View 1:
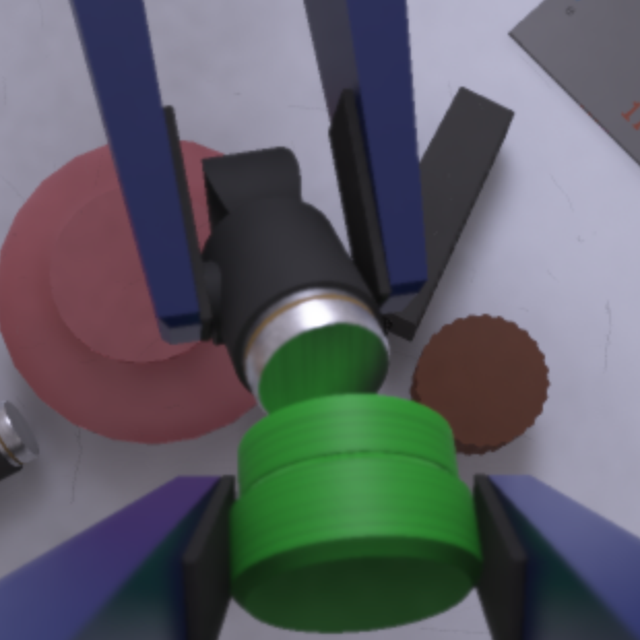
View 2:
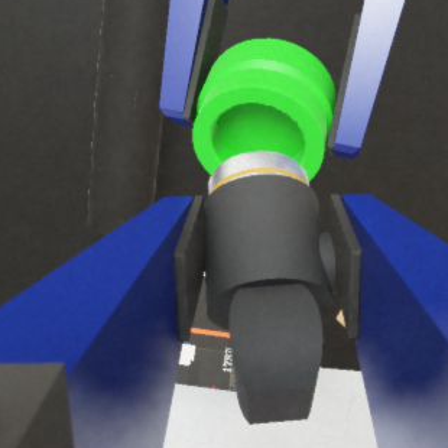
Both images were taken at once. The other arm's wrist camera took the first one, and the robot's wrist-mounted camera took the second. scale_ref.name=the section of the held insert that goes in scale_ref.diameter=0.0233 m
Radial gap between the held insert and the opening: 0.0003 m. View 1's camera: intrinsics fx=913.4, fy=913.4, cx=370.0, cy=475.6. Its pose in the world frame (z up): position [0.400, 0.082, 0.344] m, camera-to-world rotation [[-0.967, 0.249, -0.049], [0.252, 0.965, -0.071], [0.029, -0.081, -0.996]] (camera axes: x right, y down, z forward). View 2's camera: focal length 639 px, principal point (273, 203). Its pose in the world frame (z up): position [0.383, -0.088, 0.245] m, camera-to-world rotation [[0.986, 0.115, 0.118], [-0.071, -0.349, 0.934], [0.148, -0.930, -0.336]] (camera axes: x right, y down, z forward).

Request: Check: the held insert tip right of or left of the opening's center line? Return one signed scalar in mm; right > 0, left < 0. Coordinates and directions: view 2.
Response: 2.3
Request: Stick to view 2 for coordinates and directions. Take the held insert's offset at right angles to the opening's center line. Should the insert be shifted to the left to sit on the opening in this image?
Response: Yes
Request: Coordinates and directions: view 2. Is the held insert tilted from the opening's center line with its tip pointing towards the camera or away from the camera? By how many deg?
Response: 12 degrees towards
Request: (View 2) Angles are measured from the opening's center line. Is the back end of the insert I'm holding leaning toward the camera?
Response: No.
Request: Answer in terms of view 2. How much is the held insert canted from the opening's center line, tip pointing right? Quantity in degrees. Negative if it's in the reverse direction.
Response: -16
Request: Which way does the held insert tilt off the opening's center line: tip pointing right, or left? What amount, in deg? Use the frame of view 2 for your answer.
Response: 16 degrees left
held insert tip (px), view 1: (324, 377)
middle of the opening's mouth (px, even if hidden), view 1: (346, 451)
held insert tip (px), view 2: (257, 180)
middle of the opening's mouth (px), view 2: (257, 145)
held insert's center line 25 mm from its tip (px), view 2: (266, 275)
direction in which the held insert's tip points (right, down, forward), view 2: [-0.09, -0.82, 0.56]
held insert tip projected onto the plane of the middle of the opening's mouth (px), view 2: (266, 146)
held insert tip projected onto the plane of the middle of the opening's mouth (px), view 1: (330, 452)
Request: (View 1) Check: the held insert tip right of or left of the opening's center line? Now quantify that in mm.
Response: 2.4 mm left
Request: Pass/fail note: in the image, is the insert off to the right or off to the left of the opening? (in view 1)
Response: Off to the left
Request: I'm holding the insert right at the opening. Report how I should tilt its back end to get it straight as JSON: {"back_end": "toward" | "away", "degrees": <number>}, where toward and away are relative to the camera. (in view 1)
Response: {"back_end": "toward", "degrees": 13}
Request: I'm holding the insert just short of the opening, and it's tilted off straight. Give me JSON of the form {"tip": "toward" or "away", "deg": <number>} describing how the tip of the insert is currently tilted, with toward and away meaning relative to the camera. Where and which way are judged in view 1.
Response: {"tip": "toward", "deg": 13}
